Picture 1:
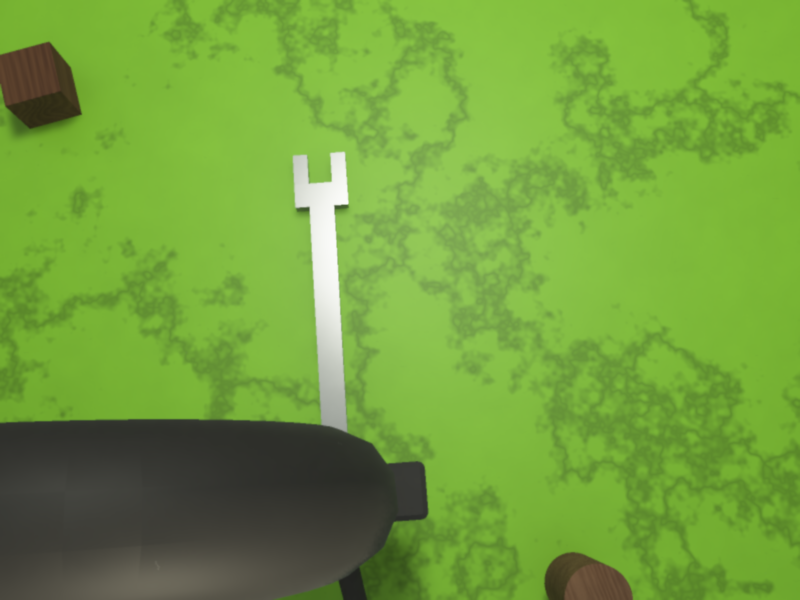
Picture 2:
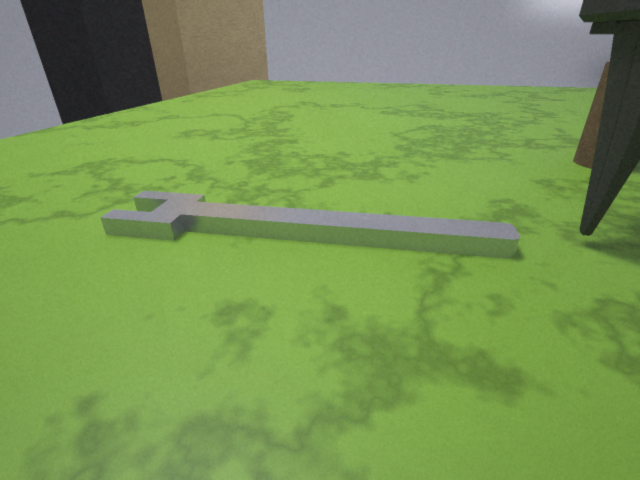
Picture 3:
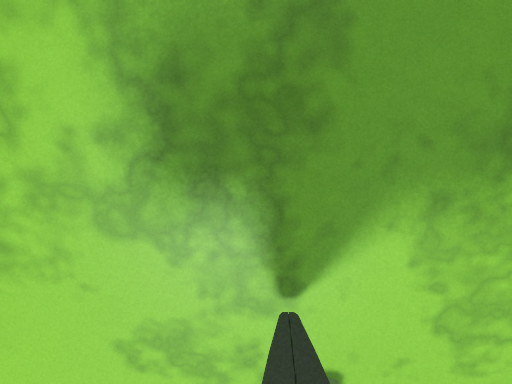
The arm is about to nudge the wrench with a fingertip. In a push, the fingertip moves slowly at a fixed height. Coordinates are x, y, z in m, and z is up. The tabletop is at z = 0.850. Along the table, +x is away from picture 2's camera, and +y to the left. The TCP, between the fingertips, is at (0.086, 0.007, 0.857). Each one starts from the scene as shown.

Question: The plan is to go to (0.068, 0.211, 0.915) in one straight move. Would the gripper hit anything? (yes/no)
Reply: no

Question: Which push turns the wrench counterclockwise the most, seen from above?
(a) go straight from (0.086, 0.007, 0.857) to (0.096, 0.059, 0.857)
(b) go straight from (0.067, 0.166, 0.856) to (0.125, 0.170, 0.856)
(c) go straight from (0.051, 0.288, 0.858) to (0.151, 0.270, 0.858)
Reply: (b)

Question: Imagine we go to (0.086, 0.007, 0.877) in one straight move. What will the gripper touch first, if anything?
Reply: Nothing

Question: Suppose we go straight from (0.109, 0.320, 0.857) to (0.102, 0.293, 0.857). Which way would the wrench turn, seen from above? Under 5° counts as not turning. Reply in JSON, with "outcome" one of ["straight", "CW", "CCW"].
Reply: {"outcome": "straight"}

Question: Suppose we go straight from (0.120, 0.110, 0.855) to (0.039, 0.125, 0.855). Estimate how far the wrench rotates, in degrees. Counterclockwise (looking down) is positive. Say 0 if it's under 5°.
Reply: -27

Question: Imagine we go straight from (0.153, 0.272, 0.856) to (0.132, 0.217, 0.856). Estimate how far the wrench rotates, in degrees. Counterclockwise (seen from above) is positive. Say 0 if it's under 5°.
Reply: 0

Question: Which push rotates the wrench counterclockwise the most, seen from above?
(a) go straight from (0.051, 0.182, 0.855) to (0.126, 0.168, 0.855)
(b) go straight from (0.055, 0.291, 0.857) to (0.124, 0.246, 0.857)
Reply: (a)

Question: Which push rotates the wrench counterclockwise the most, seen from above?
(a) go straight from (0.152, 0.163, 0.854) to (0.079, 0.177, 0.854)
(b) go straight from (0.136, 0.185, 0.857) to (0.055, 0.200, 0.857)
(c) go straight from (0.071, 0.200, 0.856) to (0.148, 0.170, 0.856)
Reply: (b)
